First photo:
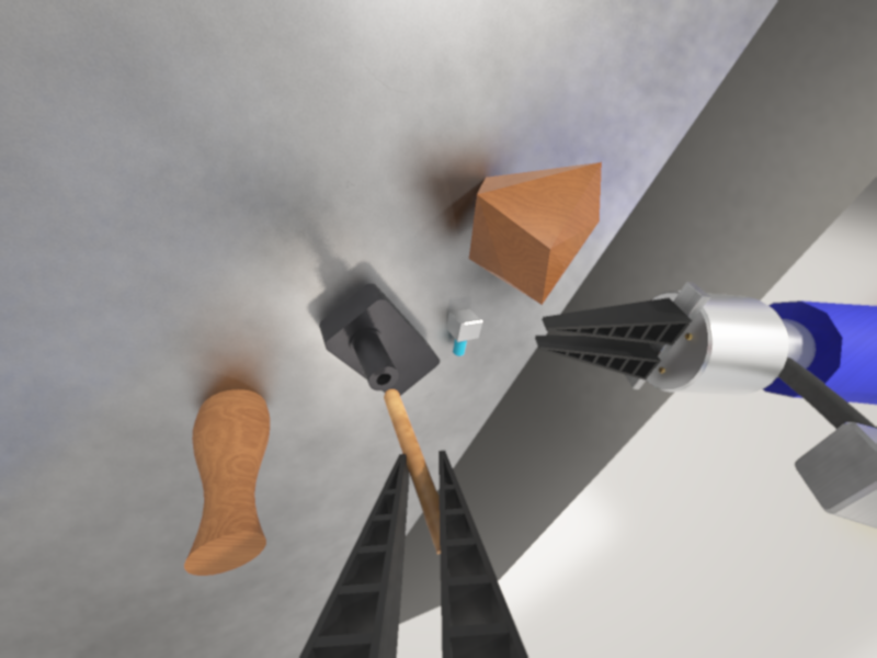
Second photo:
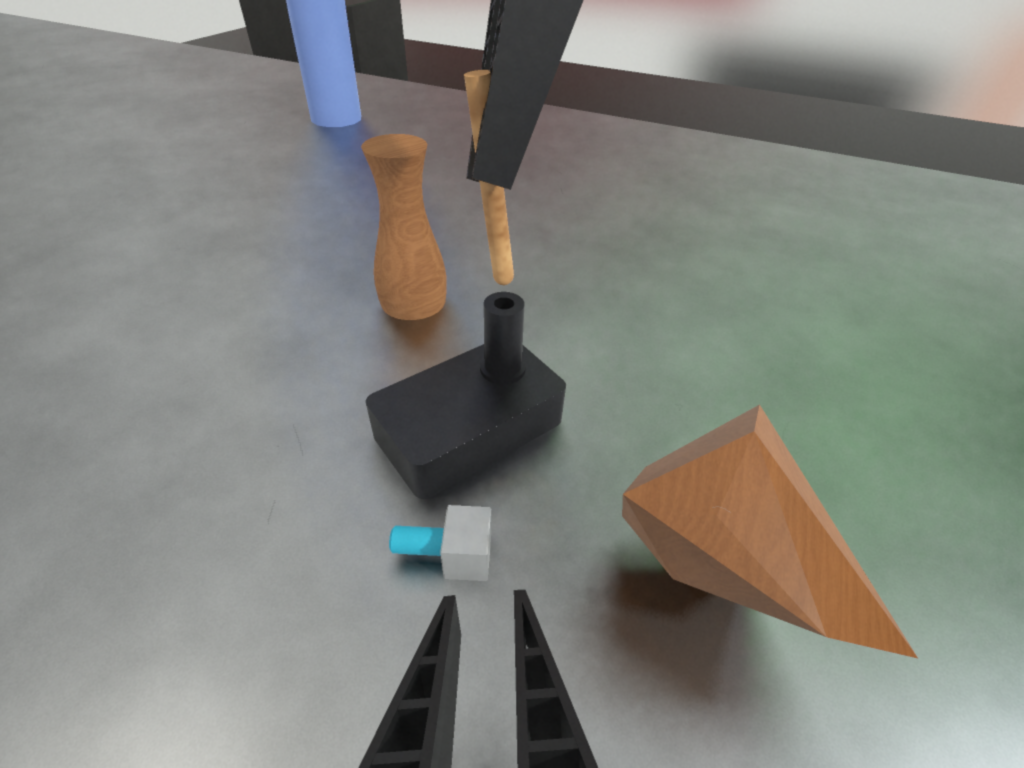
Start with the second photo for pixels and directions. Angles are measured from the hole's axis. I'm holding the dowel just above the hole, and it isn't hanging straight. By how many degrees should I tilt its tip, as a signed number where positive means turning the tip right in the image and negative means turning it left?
-7°
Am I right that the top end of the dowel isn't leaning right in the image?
Yes
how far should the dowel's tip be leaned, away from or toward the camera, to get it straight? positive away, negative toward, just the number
+2°
